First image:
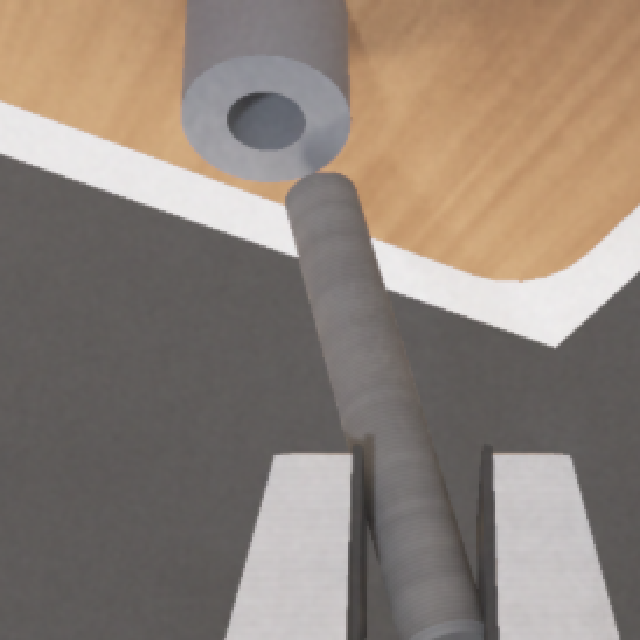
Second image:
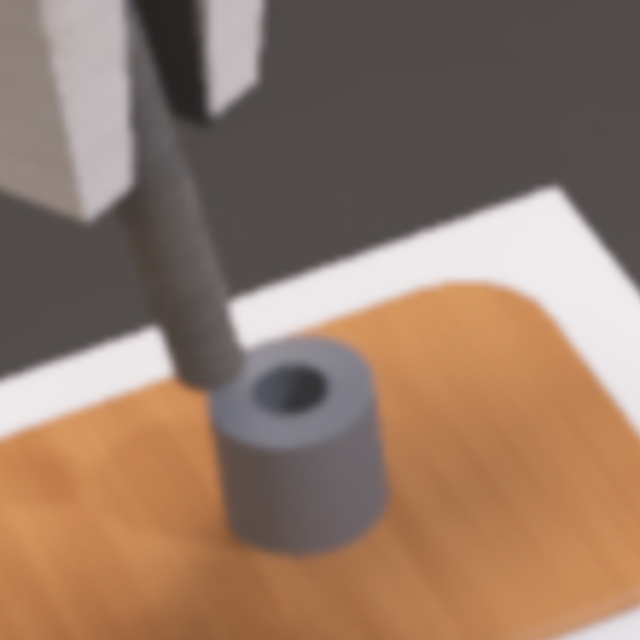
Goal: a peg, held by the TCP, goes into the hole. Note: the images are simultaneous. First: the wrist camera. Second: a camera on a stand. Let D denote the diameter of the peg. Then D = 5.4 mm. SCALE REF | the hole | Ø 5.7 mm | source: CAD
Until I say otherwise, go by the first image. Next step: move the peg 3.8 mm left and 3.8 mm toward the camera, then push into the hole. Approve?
No. Tilt the peg's tail end 11.0° left and 3.0° away from the camera, pivoting on its tip. Then make that move, and slide it straight in.
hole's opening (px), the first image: (266, 122)
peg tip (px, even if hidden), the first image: (319, 194)
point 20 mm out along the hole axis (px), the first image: (263, 347)
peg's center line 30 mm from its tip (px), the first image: (415, 535)
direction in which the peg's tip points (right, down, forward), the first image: [-0.24, -0.84, 0.49]
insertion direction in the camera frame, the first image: [-0.04, -0.88, 0.47]
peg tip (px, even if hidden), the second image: (209, 366)
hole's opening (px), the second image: (290, 389)
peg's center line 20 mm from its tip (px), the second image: (149, 185)
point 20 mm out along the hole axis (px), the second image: (259, 173)
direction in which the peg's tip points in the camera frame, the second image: [0.12, 0.63, 0.77]
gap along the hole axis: 3.3 mm
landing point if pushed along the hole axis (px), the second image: (215, 400)
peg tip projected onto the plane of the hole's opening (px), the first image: (319, 161)
